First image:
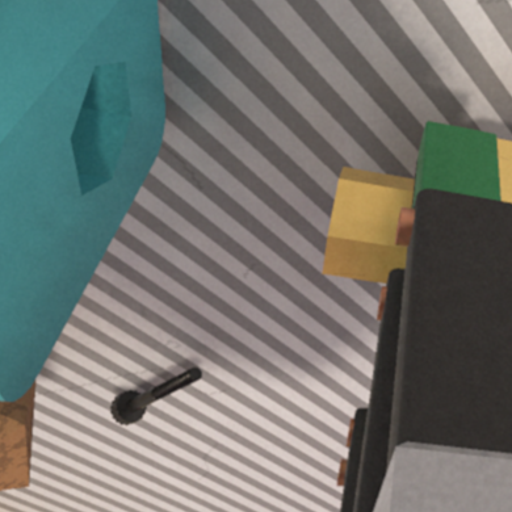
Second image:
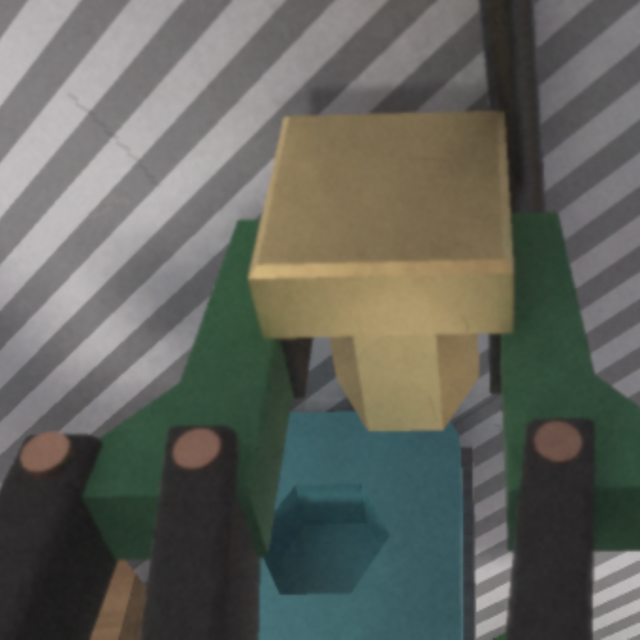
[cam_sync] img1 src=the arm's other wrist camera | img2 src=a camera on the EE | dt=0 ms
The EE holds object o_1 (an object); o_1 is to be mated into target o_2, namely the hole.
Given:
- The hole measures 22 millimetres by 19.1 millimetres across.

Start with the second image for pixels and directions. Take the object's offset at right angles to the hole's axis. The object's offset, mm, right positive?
16.6 mm

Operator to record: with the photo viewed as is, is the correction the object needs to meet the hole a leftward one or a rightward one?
Leftward

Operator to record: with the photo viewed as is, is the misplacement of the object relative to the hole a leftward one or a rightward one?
Rightward
